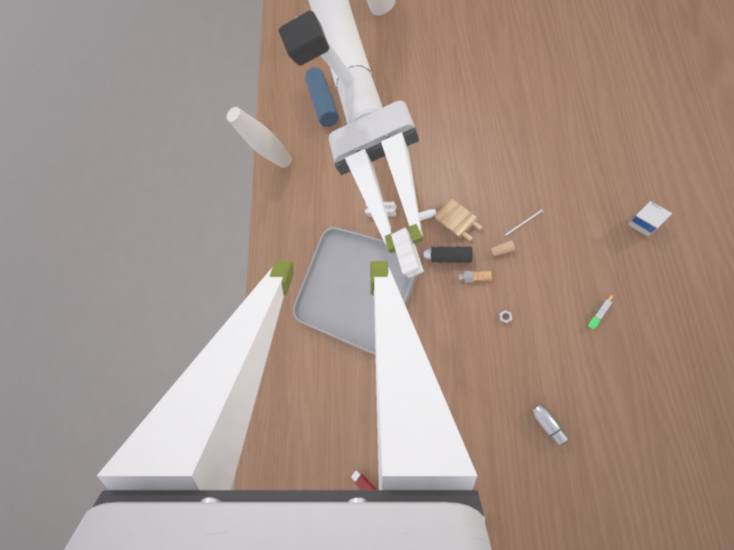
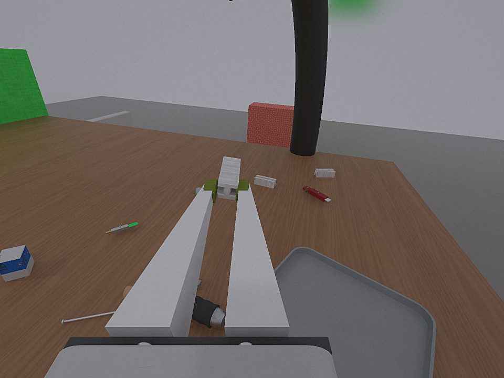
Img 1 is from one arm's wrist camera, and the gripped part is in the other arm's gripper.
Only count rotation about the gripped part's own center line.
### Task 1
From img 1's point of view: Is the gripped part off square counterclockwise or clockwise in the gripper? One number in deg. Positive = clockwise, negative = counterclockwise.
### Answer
-10

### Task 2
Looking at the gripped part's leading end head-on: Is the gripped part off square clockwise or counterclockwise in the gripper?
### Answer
Counterclockwise

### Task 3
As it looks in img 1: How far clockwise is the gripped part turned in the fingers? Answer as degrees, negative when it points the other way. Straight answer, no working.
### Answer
-10

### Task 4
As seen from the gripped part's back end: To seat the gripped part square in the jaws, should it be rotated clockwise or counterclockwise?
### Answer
Counterclockwise
